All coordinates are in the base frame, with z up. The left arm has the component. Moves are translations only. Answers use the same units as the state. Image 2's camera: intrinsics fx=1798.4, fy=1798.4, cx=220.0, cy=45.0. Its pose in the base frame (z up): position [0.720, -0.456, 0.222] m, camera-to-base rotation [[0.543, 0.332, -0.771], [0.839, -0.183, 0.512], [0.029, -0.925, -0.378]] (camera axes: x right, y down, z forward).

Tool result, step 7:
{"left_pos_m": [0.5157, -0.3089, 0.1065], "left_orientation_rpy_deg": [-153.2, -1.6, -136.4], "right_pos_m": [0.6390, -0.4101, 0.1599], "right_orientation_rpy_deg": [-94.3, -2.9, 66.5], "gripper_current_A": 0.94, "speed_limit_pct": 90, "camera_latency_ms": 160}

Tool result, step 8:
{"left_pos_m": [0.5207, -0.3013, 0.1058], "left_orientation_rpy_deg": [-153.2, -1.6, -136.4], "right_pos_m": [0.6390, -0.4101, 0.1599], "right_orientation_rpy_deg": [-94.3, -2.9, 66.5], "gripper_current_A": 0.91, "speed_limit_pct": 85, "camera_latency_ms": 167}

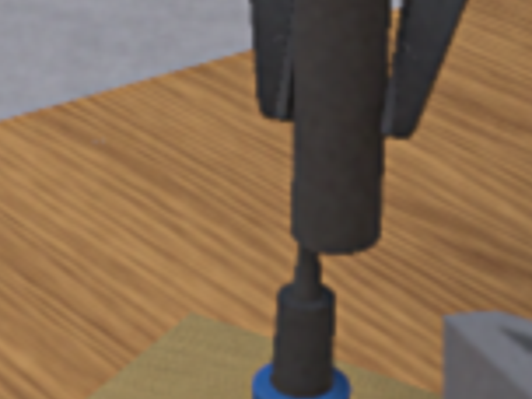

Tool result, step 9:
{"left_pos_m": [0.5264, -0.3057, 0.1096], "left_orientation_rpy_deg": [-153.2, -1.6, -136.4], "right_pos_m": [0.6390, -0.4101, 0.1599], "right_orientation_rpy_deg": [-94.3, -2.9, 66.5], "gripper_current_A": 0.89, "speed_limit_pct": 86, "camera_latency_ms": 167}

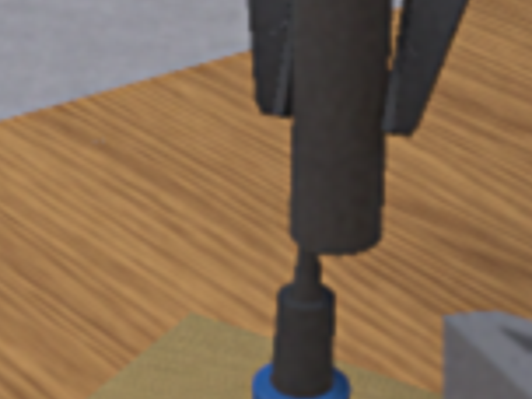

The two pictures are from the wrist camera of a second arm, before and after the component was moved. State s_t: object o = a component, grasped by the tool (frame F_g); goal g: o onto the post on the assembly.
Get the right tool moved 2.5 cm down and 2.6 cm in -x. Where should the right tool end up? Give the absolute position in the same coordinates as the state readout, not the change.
[0.6130, -0.4101, 0.1349]
